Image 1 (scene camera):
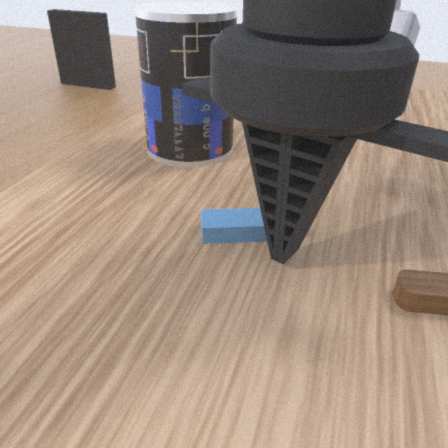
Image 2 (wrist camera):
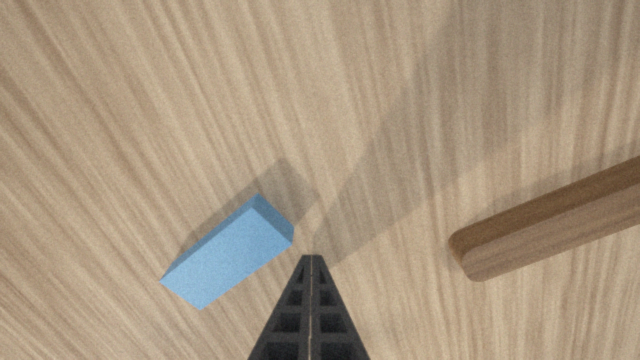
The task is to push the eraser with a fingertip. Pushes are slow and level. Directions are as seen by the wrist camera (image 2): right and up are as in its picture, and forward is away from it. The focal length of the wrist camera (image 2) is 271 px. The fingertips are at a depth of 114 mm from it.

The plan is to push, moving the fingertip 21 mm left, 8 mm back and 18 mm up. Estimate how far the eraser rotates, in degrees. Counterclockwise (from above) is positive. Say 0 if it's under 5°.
33
